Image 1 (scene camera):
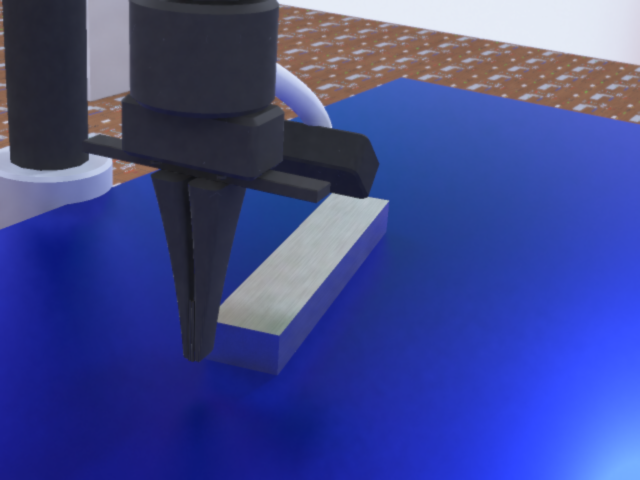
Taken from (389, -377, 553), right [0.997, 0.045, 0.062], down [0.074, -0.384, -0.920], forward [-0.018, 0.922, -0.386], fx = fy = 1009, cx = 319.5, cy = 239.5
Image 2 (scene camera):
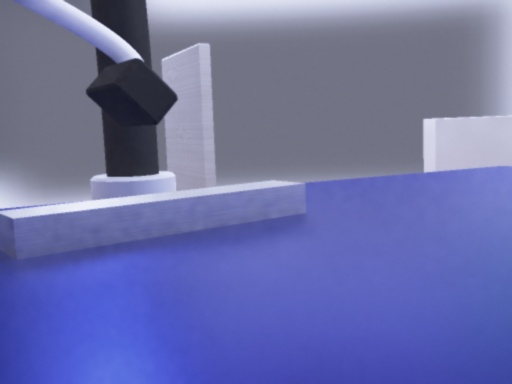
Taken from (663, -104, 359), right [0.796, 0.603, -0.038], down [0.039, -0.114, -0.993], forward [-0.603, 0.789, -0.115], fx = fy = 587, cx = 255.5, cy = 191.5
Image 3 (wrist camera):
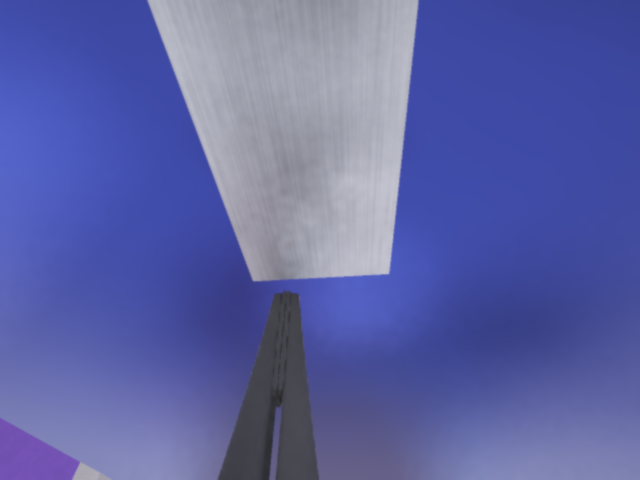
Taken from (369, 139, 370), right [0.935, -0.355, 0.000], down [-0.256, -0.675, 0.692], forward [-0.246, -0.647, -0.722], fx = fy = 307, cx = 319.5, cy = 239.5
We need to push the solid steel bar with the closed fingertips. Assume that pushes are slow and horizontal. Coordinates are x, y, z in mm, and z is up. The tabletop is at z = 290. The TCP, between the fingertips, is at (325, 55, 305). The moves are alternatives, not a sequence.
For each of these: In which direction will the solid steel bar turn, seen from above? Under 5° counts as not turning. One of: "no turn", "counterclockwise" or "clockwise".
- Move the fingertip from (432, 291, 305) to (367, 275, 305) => counterclockwise
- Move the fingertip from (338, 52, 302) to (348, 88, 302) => no turn
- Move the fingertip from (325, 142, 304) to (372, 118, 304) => counterclockwise
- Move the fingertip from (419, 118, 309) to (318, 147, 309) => clockwise
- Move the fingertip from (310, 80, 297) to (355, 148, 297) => counterclockwise
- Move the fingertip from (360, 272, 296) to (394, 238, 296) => clockwise
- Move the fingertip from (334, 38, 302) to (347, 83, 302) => no turn
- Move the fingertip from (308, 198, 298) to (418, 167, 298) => clockwise
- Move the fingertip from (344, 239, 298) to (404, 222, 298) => clockwise
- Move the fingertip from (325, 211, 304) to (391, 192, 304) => clockwise
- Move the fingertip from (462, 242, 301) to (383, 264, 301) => counterclockwise
